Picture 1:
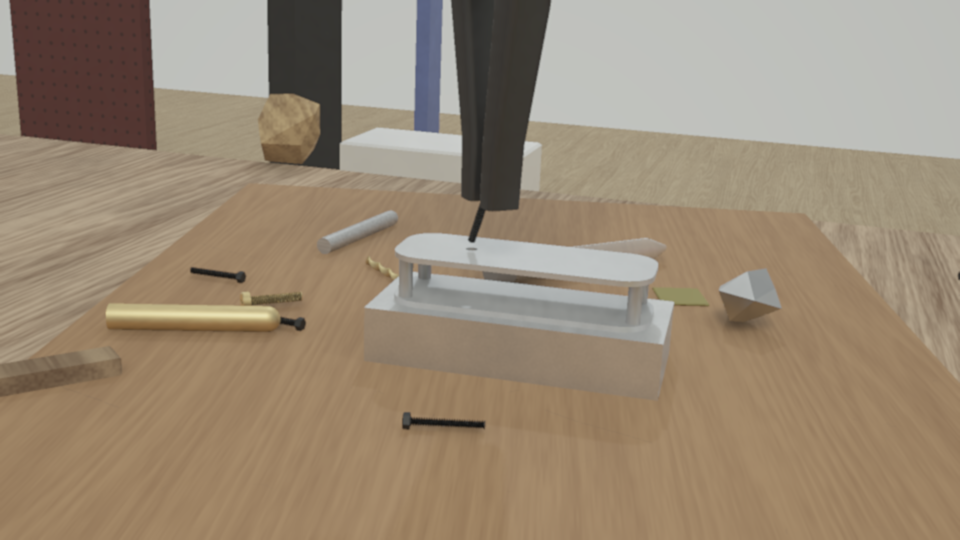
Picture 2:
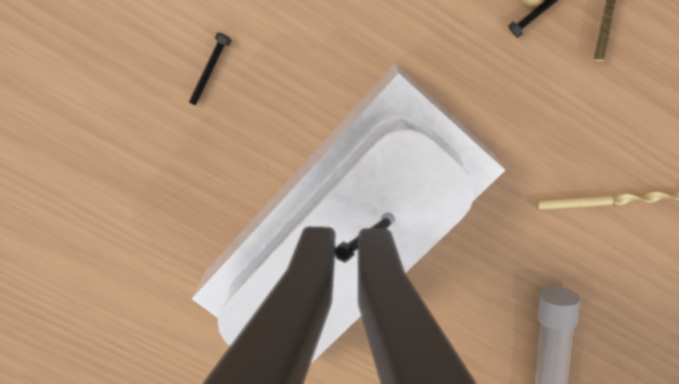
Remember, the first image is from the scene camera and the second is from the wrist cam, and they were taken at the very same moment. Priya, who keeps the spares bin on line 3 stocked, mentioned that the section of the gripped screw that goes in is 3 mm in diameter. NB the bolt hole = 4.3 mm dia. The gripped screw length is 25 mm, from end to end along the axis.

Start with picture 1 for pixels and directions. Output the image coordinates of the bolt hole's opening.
[471, 249]

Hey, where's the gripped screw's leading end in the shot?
[471, 240]

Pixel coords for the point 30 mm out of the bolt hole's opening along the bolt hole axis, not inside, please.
[474, 166]

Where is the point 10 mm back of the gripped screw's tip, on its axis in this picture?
[478, 220]

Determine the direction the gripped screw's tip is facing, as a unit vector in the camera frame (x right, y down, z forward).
[-0.24, 0.69, 0.68]

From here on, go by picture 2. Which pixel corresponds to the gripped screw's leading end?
[386, 222]

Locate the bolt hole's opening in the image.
[387, 219]

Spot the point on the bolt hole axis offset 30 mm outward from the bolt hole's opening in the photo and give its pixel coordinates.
[393, 265]

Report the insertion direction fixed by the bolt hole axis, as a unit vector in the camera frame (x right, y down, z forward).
[0.02, -0.35, 0.94]

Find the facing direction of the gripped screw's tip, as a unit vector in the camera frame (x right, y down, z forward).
[0.51, -0.28, 0.81]

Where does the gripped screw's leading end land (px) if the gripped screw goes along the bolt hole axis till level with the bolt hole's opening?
[386, 217]

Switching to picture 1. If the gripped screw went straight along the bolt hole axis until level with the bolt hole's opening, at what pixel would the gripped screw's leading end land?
[471, 249]

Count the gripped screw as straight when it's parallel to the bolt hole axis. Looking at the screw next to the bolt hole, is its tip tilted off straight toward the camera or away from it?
Its tip is tilted off away from the camera.

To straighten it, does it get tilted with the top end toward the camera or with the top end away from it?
Top away

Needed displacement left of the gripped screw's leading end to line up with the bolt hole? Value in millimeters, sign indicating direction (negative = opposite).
-0.1

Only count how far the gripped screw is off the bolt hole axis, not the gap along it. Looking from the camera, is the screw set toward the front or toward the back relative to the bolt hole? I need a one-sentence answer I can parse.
It is set toward the front.

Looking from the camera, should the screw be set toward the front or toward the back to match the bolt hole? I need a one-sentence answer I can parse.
It should be set toward the back.

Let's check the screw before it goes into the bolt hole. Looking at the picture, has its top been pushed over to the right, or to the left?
Right

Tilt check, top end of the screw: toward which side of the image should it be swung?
Left

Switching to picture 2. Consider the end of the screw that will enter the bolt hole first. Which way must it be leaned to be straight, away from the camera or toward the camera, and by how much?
Toward the camera, 6°

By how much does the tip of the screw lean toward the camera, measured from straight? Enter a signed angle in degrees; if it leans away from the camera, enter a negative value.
-6°
